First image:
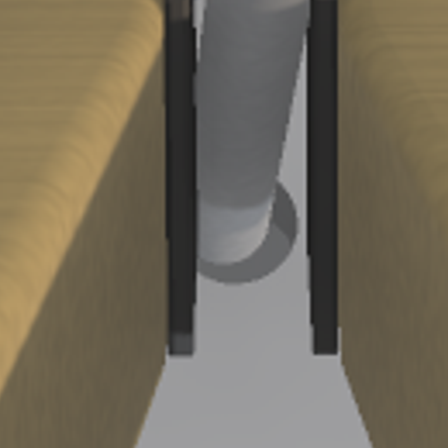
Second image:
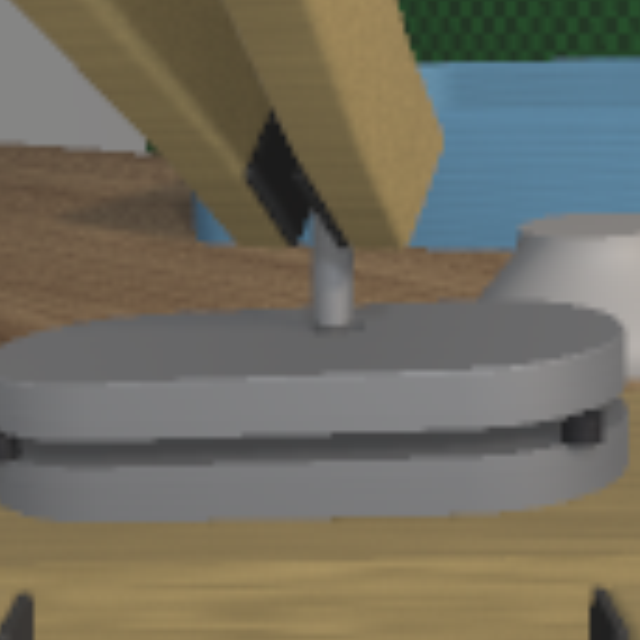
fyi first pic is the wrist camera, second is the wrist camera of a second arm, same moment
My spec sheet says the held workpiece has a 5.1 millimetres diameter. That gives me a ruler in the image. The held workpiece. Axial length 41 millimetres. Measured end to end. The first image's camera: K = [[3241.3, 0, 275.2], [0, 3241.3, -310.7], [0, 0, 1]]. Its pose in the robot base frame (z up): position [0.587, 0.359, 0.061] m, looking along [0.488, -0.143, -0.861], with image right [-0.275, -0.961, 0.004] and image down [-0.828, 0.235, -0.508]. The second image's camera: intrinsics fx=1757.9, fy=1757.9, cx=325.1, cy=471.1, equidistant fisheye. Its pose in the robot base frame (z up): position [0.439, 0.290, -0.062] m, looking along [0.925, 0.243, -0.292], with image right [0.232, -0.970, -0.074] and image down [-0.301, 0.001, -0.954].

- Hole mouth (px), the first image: (235, 224)
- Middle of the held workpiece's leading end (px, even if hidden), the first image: (221, 224)
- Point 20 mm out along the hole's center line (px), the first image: (232, 79)
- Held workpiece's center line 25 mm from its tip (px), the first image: (252, 40)
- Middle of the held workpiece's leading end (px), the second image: (333, 325)
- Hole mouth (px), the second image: (338, 327)
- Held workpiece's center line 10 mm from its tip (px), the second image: (332, 248)
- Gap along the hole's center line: 0.3 mm
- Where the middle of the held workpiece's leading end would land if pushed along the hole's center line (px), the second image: (333, 327)
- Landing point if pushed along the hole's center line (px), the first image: (221, 226)
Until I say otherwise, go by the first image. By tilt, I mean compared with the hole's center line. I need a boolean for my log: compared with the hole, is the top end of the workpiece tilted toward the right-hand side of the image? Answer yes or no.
yes
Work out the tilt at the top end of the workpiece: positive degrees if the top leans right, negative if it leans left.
+4°
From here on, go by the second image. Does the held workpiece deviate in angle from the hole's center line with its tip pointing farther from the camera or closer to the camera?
Farther
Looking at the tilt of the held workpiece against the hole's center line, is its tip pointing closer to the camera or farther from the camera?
Farther
